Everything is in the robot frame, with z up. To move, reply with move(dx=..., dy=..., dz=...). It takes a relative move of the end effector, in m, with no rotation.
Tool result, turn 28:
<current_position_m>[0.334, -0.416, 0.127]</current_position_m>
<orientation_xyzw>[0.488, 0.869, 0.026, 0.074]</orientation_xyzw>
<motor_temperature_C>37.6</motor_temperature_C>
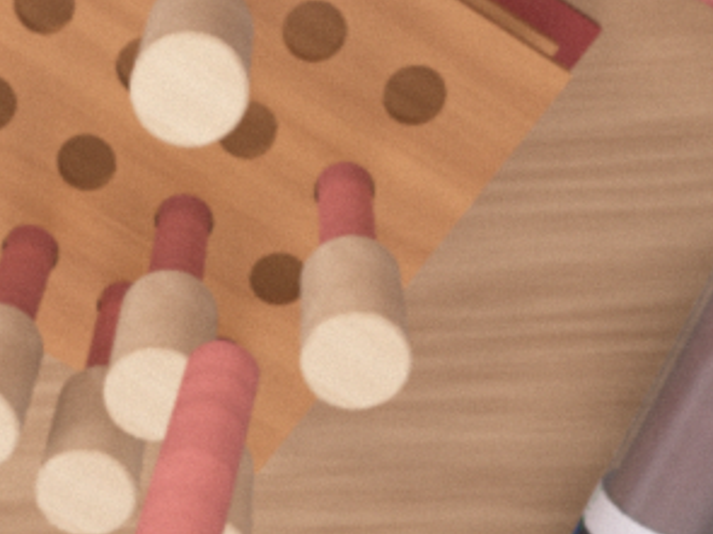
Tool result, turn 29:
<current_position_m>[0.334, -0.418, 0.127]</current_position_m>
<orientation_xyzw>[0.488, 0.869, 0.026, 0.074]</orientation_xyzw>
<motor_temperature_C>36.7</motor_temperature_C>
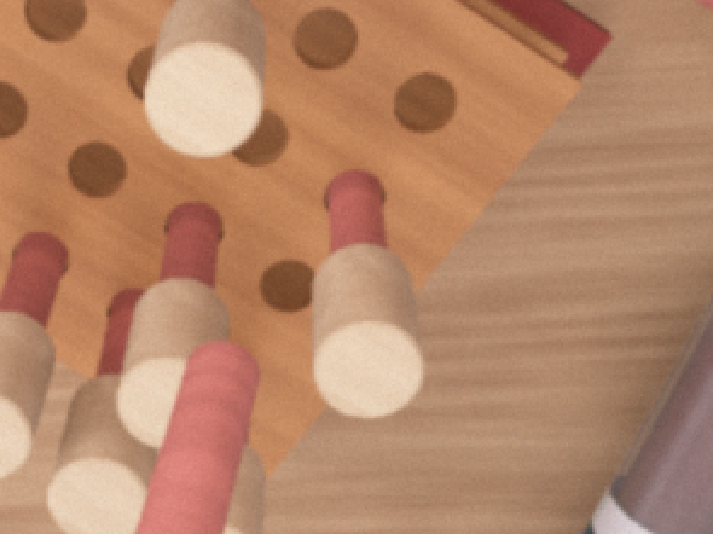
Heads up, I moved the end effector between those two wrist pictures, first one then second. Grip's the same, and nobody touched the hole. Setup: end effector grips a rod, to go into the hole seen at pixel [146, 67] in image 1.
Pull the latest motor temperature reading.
36.7 C
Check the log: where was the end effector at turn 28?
[0.334, -0.416, 0.127]
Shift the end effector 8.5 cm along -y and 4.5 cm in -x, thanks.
move(dx=-0.045, dy=-0.085, dz=0.000)
